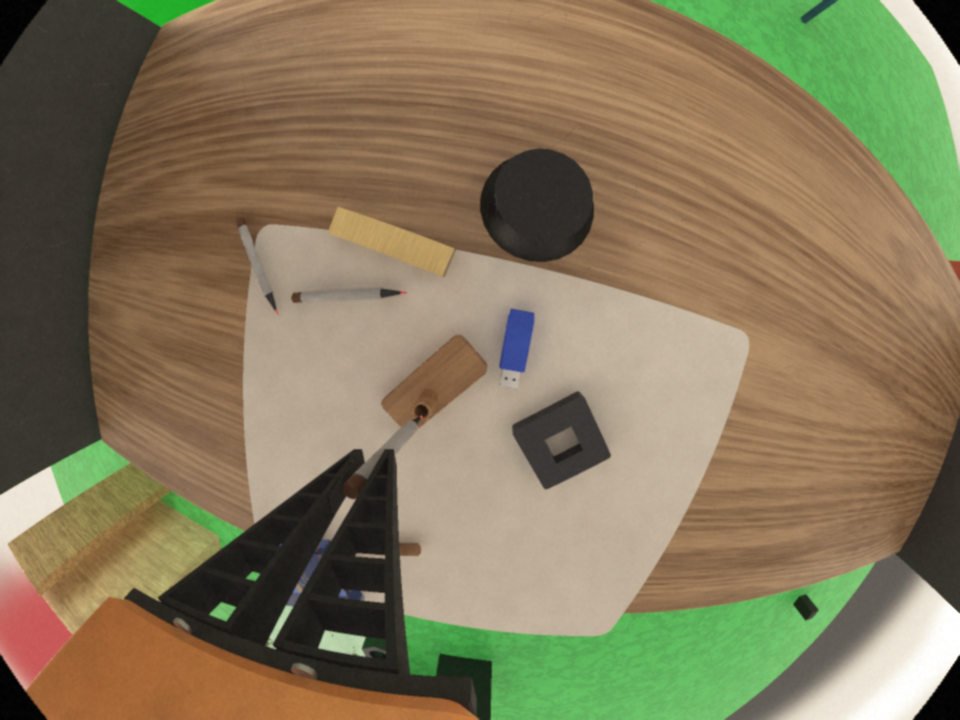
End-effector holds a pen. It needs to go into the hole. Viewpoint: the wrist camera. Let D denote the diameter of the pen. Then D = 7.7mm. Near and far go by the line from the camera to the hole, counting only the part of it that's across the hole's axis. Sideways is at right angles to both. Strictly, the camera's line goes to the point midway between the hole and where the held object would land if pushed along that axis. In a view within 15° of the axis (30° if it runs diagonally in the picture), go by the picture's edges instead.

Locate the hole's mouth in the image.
[421, 411]
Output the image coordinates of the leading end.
[421, 416]
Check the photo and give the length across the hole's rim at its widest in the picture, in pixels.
14
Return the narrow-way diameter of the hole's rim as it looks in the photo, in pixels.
12
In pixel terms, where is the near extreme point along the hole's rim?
[424, 406]
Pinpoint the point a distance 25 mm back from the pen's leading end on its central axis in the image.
[406, 431]
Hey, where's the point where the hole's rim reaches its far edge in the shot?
[418, 417]
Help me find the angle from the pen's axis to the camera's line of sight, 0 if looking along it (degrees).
28.1
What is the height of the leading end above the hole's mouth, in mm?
0
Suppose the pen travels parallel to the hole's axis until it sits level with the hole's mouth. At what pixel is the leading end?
[421, 416]
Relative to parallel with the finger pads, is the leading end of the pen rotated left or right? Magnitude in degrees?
9.1° right
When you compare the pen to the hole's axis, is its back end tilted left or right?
Left
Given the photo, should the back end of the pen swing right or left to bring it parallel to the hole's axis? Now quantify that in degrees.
6.9° right
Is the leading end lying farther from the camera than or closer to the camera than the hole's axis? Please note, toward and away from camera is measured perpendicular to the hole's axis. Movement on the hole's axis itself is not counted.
Farther
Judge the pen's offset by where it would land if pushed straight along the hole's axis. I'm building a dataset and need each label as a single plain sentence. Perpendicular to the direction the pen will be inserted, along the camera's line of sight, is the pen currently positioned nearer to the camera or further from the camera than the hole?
It is positioned further from the camera.
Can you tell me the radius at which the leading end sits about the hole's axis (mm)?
3
